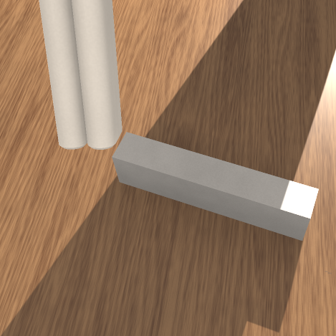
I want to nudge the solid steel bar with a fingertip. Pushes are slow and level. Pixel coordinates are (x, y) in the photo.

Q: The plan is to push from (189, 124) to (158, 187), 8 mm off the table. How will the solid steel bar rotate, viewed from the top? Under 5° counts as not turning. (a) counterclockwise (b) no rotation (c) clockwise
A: a
